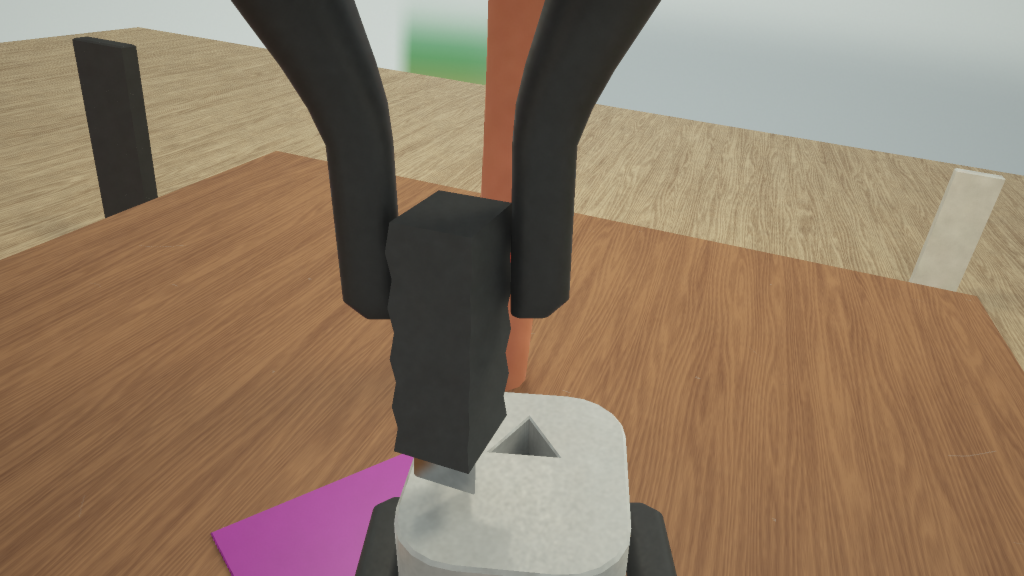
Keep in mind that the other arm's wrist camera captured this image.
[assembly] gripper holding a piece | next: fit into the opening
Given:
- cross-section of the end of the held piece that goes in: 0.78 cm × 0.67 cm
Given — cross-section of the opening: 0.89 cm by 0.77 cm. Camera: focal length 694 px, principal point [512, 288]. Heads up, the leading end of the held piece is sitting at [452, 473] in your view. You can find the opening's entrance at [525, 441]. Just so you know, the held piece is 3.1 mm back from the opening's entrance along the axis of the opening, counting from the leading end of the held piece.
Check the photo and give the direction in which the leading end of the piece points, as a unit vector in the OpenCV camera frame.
[-0.04, 0.89, 0.45]
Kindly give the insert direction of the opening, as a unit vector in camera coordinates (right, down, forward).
[-0.01, 0.89, 0.45]
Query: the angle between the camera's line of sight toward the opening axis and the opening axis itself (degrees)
51
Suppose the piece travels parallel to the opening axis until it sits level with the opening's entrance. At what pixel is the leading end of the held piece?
[453, 493]
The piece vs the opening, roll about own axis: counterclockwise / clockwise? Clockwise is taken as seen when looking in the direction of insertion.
Clockwise
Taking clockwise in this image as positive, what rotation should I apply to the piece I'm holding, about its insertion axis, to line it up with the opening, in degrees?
-15°
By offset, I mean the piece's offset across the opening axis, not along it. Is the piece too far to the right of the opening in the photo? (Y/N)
N
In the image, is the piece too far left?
Yes
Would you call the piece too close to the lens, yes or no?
Yes
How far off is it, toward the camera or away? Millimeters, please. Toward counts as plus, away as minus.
+9.7 mm
